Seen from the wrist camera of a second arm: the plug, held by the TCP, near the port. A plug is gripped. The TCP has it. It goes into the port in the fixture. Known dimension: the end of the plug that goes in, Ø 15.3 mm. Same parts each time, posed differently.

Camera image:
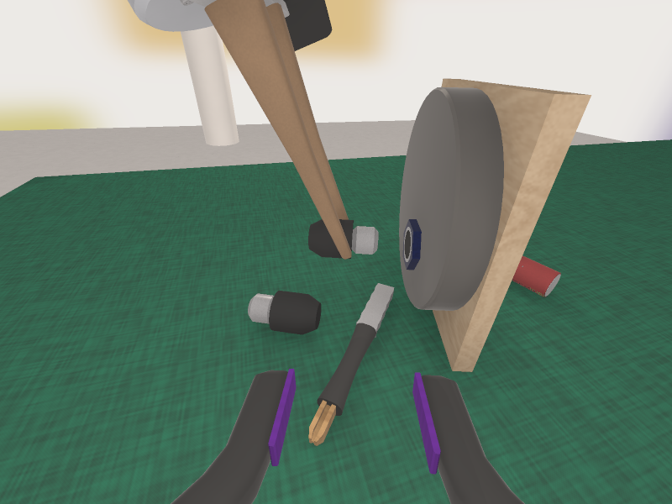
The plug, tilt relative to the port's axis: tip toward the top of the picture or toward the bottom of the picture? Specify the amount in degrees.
Down, 1.2°
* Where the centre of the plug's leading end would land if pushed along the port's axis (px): (407, 242)

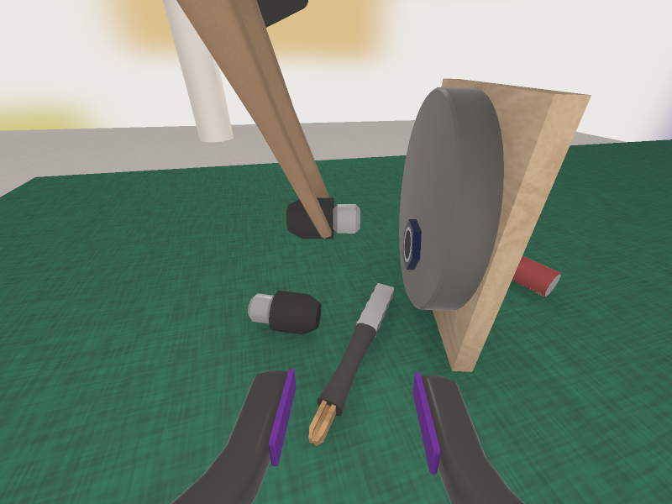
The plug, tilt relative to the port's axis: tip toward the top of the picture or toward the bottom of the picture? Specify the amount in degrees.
Up, 1.6°
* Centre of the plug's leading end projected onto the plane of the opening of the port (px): (411, 220)

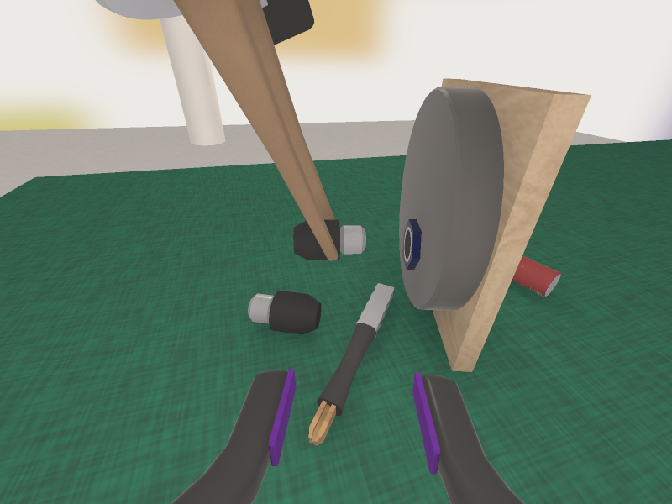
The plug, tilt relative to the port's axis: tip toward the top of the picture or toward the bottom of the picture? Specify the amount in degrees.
Up, 2.8°
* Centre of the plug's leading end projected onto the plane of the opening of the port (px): (409, 241)

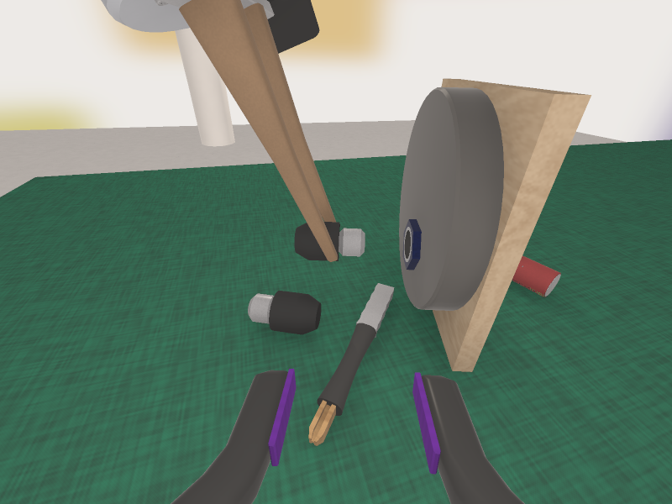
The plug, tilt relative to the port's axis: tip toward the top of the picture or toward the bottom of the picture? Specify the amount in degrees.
0.0°
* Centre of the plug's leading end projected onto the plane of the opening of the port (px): (407, 244)

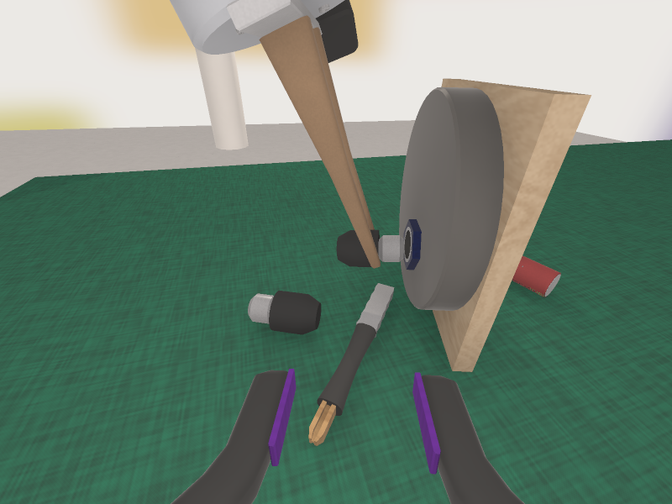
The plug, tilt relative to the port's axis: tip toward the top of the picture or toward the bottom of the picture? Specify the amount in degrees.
Up, 2.0°
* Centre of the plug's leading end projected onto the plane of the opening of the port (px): (405, 248)

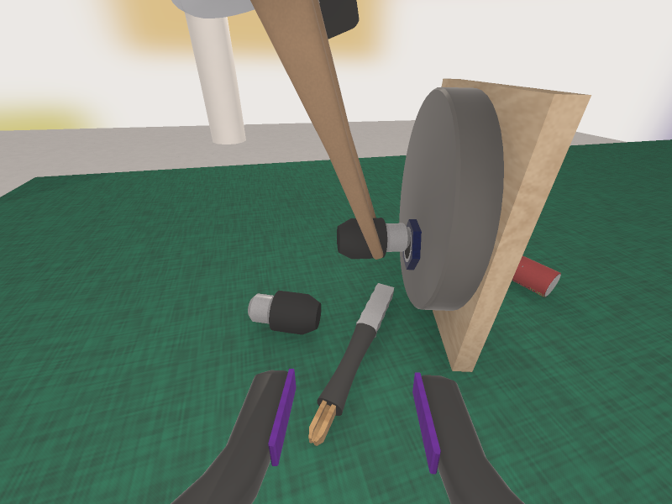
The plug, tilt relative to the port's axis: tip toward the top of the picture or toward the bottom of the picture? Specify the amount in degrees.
Up, 4.0°
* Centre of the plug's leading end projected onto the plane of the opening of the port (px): (408, 237)

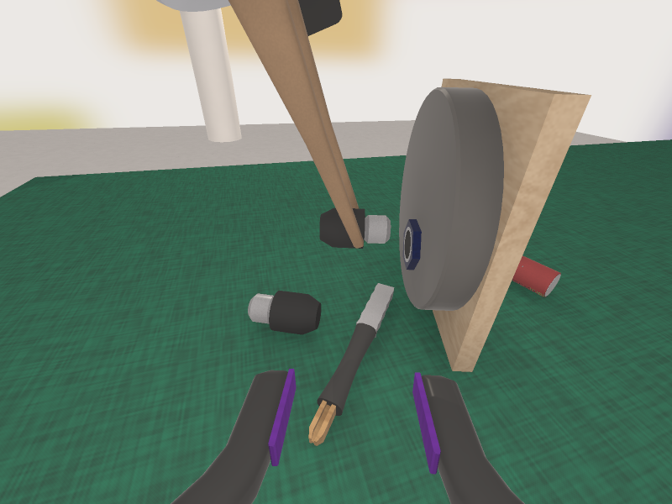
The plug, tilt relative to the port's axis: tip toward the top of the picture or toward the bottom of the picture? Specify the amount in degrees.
0.0°
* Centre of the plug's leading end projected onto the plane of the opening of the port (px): (408, 230)

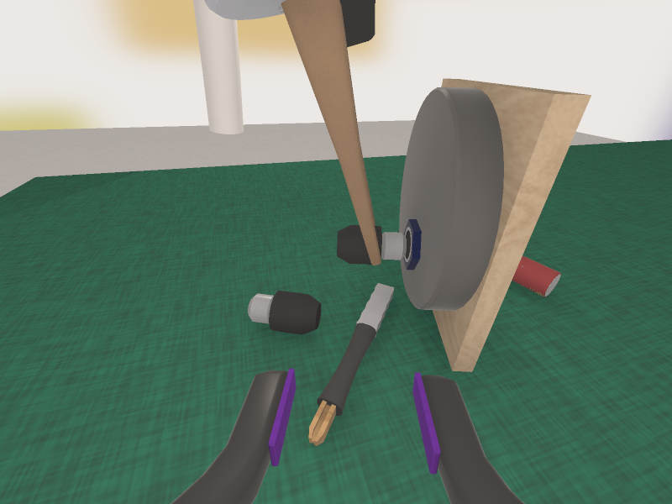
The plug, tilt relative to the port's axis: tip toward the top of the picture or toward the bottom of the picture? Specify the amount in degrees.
0.0°
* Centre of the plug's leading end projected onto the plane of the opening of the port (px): (406, 246)
